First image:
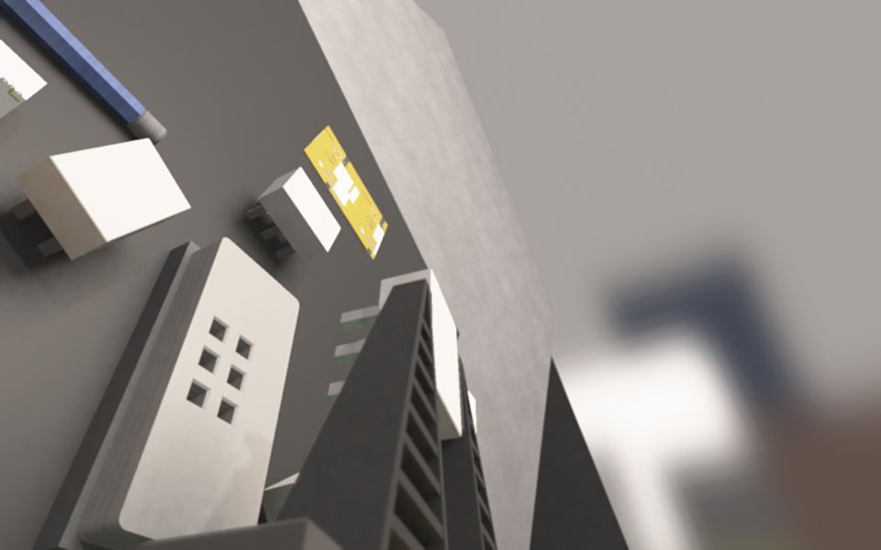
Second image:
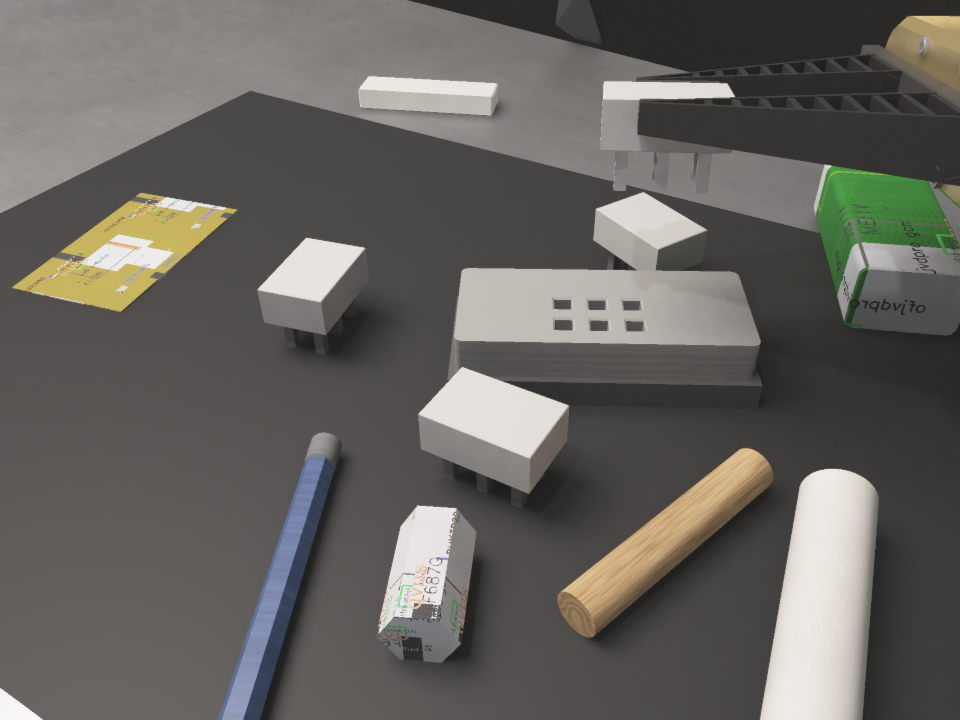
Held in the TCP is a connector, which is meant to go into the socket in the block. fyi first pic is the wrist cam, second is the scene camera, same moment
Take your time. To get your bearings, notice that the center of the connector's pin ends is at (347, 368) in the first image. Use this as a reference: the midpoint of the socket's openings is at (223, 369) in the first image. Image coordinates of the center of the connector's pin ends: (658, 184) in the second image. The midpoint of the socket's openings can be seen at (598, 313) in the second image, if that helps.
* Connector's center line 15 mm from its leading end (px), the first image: (399, 358)
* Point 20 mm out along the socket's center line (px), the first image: (272, 351)
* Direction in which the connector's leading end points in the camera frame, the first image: [-0.96, 0.22, 0.19]
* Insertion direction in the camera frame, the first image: [-0.89, 0.34, 0.32]
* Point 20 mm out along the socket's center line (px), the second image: (603, 264)
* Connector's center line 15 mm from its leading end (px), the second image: (663, 135)
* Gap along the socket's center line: 4.84 cm
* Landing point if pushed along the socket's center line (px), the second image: (642, 312)
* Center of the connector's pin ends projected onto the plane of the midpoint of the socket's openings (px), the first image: (213, 413)
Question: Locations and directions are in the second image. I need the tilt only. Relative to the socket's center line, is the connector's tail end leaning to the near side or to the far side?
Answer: Far side
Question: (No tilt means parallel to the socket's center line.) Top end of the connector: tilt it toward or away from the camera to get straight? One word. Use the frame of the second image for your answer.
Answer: toward
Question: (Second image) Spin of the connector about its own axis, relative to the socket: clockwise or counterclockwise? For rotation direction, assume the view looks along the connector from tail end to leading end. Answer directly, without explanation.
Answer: Clockwise
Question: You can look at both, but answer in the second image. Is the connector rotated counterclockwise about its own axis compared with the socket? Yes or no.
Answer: No
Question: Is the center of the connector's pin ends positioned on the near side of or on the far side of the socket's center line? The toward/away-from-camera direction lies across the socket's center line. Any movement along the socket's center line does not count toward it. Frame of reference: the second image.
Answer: Far side
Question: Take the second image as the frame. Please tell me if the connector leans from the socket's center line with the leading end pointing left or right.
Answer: Right
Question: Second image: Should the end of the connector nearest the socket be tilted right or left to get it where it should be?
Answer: left
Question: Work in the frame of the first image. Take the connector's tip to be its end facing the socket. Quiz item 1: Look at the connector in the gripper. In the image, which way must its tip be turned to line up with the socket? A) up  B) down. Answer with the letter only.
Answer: B
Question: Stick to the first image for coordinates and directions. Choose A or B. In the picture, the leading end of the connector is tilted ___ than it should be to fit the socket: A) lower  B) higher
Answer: B
